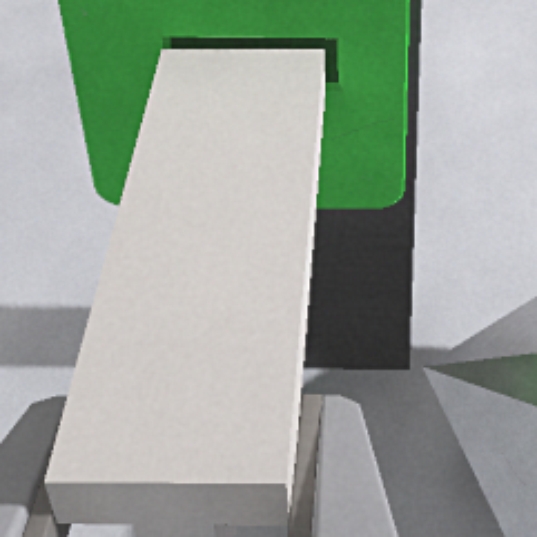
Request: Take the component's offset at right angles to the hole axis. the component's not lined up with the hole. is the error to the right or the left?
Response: to the left
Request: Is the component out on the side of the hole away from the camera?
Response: Yes
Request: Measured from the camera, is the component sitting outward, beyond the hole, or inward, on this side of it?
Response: Outward
